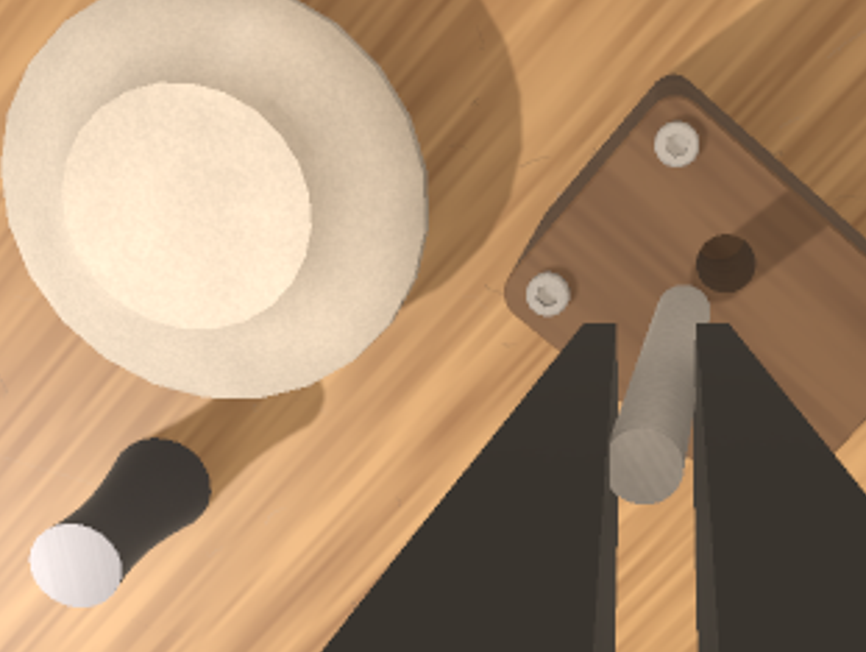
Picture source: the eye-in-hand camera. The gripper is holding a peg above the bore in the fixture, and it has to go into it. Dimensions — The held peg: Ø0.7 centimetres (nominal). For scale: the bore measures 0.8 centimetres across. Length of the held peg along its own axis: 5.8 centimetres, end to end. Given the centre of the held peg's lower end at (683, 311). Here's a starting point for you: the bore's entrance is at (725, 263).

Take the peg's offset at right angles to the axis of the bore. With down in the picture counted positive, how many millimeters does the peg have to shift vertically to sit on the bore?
-5.1 mm

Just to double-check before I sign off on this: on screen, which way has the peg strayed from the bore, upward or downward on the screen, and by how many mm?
Downward, 5.1 mm

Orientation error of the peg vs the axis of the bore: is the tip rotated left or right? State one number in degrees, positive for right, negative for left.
4
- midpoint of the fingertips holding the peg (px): (656, 387)
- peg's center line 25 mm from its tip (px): (670, 363)
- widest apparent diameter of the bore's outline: 60 px
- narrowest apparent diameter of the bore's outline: 58 px
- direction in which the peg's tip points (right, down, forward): [0.08, -0.28, 0.96]

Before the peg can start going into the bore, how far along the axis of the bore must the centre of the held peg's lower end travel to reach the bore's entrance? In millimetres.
Hard to tell when looking along the axis: probably 0 to 12 mm. A look from the side would help.
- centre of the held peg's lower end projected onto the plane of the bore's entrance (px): (683, 301)
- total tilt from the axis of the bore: 4 degrees
